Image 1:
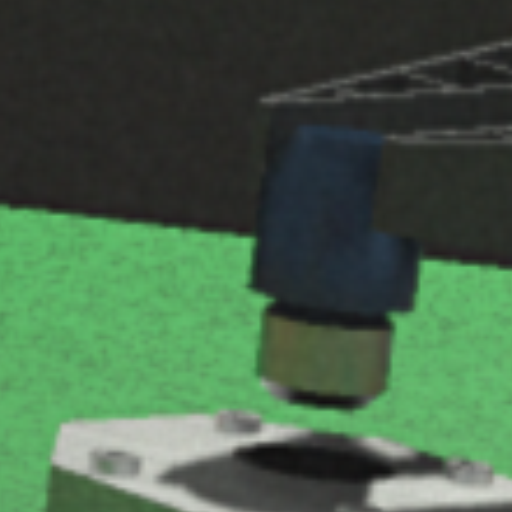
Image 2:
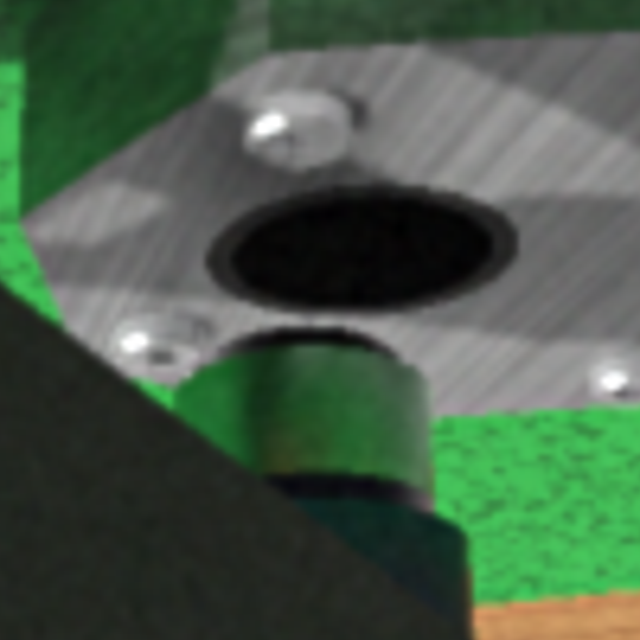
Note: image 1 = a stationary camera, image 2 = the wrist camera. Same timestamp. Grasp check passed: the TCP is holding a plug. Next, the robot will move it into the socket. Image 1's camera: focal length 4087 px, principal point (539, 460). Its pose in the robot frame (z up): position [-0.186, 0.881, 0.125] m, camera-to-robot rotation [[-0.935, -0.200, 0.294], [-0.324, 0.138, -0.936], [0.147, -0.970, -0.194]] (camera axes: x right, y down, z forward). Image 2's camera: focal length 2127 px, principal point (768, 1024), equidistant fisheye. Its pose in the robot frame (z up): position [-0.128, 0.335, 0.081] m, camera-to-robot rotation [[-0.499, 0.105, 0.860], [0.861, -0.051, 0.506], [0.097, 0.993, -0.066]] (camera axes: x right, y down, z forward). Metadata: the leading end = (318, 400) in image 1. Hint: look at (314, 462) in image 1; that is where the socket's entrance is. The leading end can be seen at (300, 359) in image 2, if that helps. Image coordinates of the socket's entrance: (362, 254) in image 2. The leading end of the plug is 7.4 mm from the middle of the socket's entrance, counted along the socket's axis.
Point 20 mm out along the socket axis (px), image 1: (335, 315)
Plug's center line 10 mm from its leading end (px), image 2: (303, 495)
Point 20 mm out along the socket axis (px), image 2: (376, 522)
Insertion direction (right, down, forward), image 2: [-0.10, -0.99, 0.07]
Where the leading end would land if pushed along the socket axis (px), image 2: (296, 263)
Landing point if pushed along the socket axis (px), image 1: (310, 455)
